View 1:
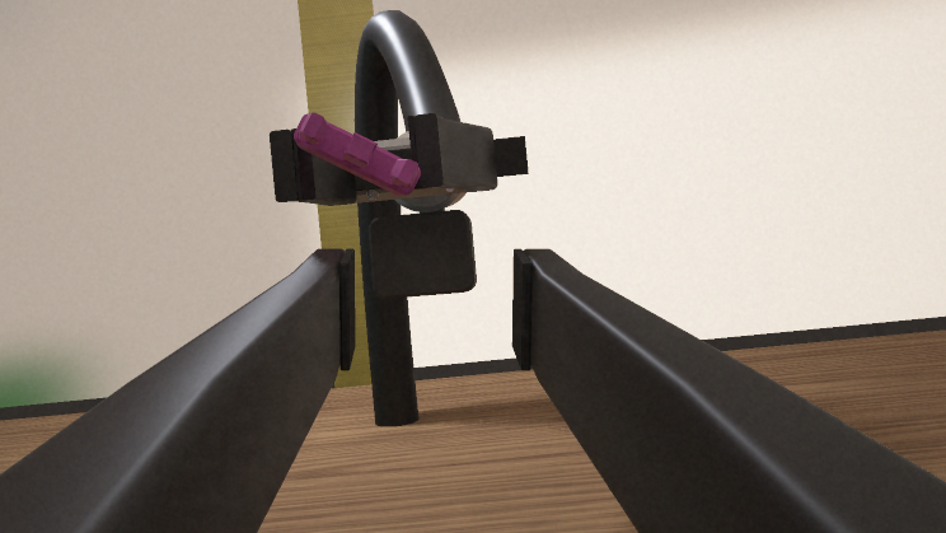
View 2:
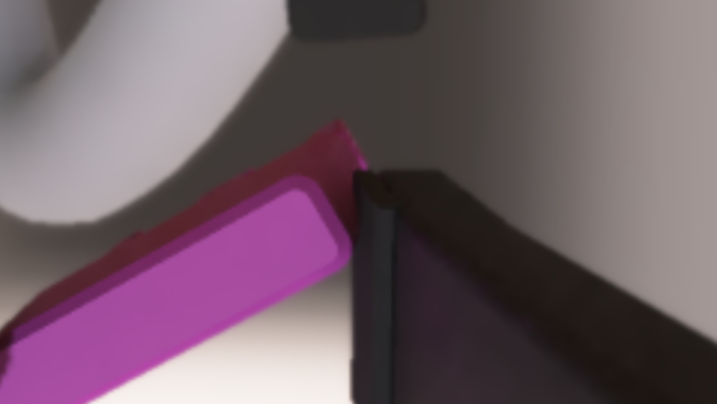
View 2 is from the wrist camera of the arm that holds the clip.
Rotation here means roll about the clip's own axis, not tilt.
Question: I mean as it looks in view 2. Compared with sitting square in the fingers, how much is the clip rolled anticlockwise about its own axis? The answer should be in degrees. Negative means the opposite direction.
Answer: 31
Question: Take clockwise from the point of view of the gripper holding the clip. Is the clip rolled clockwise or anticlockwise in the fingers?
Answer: anticlockwise
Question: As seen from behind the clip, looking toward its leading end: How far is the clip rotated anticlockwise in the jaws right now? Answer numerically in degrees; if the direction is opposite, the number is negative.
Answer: 31
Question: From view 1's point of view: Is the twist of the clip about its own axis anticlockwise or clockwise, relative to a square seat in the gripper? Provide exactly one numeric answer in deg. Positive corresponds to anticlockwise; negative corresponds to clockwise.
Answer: -31
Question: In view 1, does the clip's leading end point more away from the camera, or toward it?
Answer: toward
